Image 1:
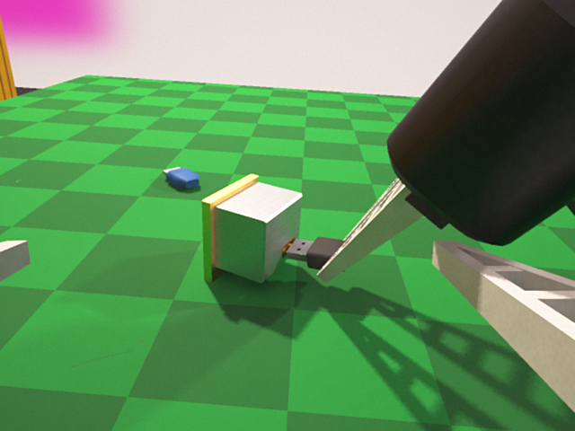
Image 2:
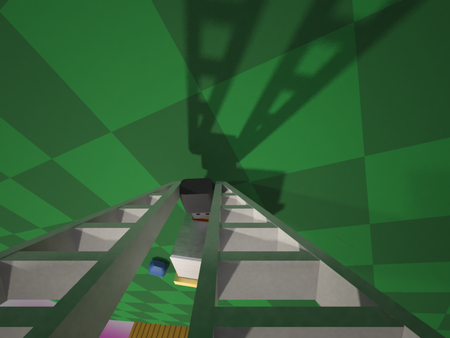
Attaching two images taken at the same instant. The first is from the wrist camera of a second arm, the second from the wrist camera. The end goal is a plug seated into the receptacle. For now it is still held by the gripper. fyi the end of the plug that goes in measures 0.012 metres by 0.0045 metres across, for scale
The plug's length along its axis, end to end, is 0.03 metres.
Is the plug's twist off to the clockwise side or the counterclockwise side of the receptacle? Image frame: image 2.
counterclockwise
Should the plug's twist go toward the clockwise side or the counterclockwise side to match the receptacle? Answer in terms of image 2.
clockwise
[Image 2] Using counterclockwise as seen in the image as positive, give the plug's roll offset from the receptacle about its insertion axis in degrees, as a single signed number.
9
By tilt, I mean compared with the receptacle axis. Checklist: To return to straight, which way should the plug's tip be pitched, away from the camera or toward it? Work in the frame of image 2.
The tip should be pitched 8° toward the camera.
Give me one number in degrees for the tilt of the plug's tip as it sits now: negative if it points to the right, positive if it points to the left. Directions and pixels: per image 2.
-3°
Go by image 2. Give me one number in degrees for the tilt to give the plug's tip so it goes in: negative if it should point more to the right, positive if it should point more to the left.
+3°
